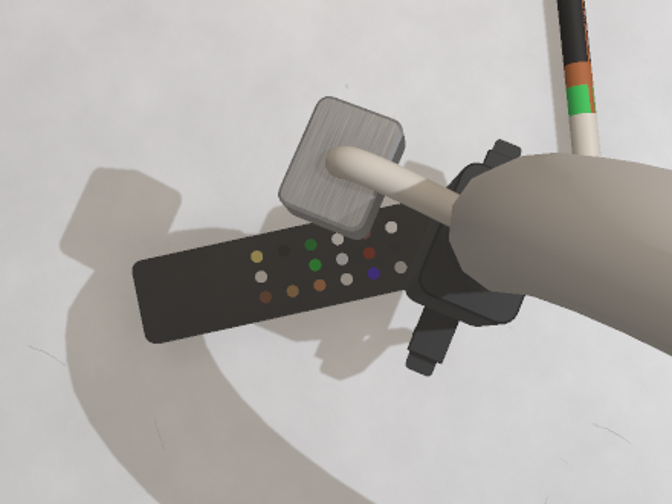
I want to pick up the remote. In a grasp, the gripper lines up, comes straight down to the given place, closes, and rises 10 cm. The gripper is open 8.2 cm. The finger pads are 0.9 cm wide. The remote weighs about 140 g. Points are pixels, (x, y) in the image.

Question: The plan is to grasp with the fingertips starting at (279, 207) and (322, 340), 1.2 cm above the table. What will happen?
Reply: It's held firmly, and lifts cleanly.
